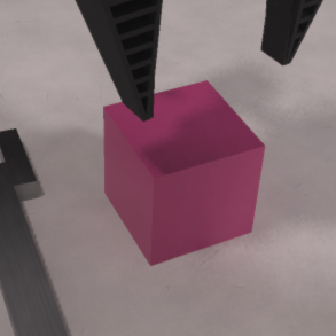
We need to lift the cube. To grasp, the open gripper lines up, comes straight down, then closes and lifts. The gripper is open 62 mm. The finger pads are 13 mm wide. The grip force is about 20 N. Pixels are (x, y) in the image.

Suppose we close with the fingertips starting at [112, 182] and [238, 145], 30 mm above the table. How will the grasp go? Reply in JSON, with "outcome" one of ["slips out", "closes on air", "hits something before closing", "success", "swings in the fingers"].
{"outcome": "success"}
